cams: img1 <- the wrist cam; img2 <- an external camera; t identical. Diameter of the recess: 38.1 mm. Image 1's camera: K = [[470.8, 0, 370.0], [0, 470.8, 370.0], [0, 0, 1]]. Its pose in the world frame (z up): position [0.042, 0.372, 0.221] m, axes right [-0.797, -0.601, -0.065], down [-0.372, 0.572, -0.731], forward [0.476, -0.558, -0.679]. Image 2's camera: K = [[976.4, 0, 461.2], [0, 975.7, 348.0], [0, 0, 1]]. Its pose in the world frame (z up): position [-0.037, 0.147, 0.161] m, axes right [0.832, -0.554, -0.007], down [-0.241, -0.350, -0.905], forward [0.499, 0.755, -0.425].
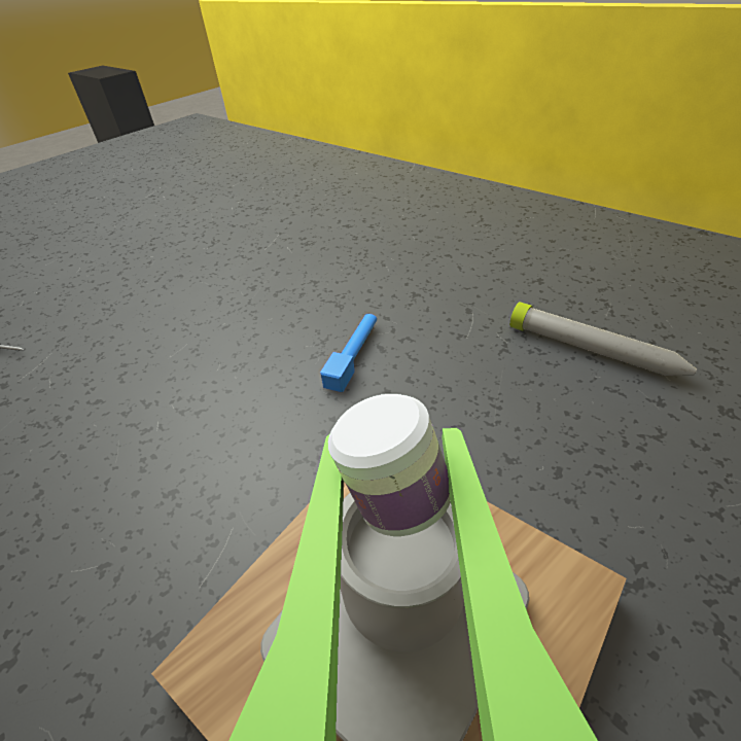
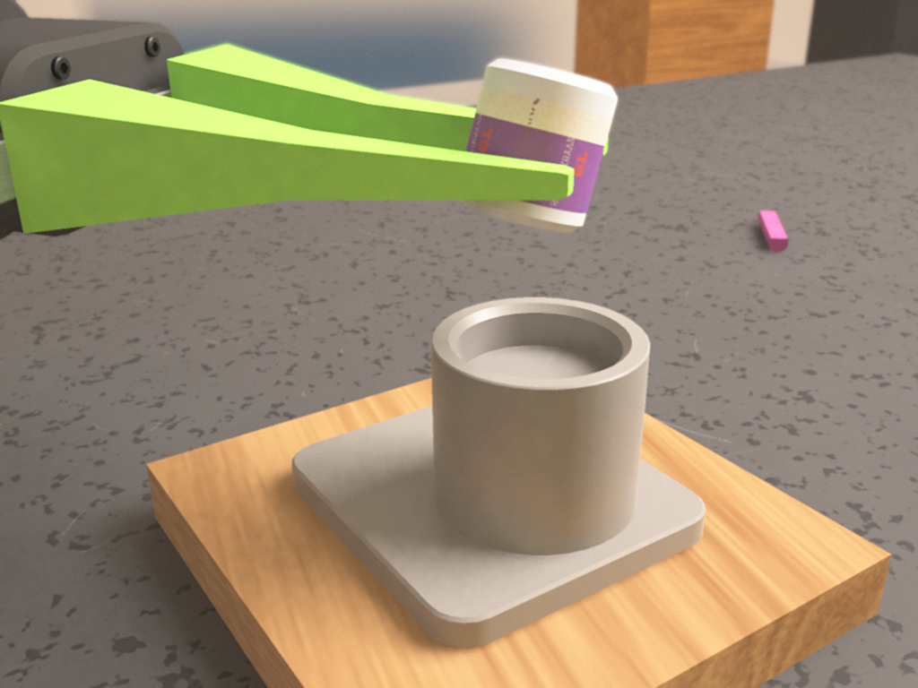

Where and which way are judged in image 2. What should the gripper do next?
Tilt the held container's upper end 13° left and 12° towards the camera, pivoting on its bottom. Shift the held container 5.7 mm right. Then guide it straight in.
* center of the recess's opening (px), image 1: (400, 532)
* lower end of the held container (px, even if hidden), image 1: (408, 499)
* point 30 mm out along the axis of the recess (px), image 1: (398, 483)
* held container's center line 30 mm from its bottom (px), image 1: (375, 425)
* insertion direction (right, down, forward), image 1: [0.06, 0.73, 0.68]
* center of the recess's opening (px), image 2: (539, 337)
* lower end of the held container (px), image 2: (516, 217)
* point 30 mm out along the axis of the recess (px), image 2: (543, 211)
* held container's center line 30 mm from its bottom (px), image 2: (553, 77)
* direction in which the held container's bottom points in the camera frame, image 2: [-0.24, 0.94, 0.23]
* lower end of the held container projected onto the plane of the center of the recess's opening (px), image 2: (514, 339)
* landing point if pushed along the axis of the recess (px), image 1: (408, 546)
